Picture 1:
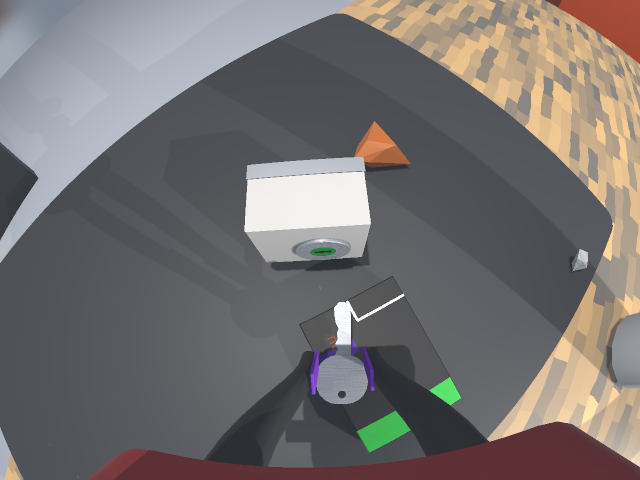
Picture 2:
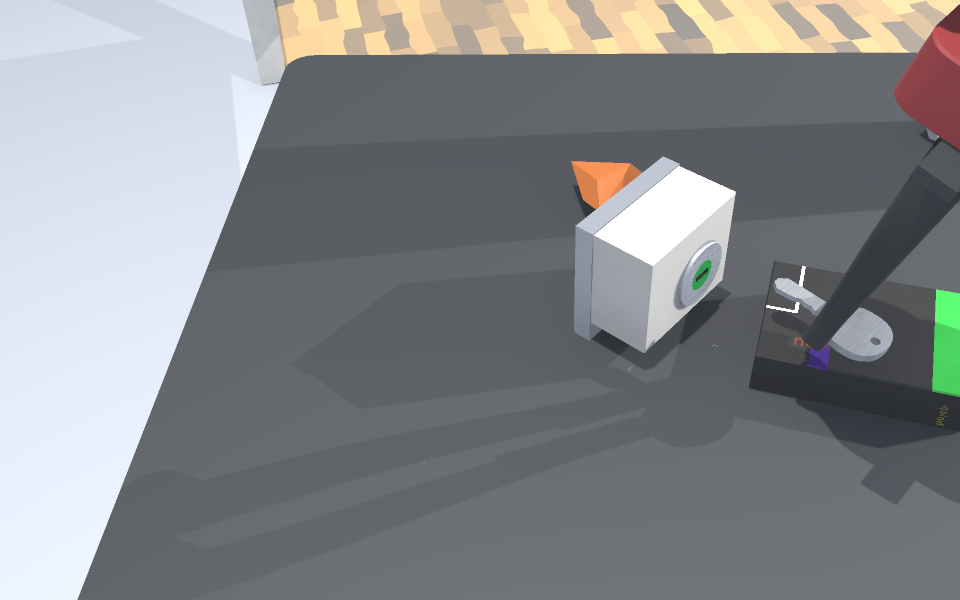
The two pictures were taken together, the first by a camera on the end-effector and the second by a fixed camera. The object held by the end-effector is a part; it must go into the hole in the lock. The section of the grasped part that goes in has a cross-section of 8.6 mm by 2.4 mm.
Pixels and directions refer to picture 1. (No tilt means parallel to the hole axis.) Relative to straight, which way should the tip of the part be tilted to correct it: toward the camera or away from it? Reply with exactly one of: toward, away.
away
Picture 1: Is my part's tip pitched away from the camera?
No.
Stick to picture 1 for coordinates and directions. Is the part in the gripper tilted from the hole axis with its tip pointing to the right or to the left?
Right
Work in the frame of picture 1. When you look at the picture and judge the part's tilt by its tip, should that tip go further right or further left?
The tip should go further left.
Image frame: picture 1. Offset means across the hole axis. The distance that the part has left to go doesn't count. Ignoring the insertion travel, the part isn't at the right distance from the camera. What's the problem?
It's too close to the camera.
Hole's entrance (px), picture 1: [323, 251]
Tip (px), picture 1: [341, 302]
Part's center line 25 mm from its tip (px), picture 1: [341, 351]
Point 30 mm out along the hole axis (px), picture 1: [326, 305]
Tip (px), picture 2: [775, 281]
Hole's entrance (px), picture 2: [701, 274]
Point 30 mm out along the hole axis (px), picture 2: [762, 305]
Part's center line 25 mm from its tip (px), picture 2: [826, 314]
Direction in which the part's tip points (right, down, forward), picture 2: [-0.69, -0.53, 0.48]
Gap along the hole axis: 30.1 mm
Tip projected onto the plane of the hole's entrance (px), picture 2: [714, 251]
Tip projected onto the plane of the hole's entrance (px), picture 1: [337, 246]
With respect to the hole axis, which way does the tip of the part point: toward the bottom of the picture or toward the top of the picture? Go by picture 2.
Up
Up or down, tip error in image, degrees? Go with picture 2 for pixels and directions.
Up 6°
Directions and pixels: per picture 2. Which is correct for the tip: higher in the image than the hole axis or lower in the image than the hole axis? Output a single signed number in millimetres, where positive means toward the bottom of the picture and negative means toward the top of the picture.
-11.5
